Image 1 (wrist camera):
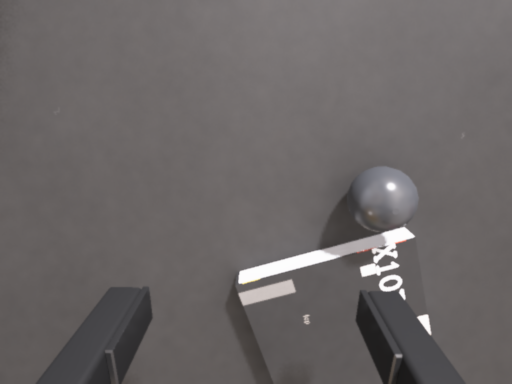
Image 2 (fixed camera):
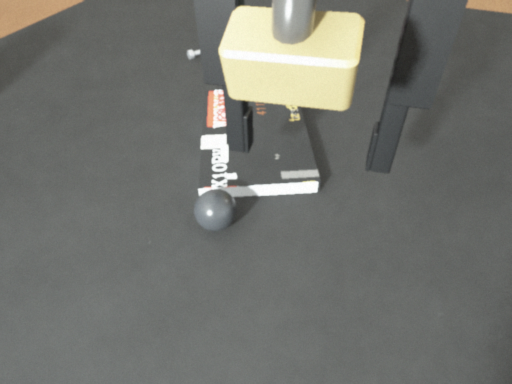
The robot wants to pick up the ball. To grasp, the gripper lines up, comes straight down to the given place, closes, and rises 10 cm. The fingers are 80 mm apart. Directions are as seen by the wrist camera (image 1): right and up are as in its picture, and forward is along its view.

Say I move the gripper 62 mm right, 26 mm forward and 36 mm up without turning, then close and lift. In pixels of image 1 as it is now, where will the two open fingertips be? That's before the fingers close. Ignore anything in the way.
(301, 207) and (468, 209)

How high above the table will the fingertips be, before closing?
18 mm

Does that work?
Yes
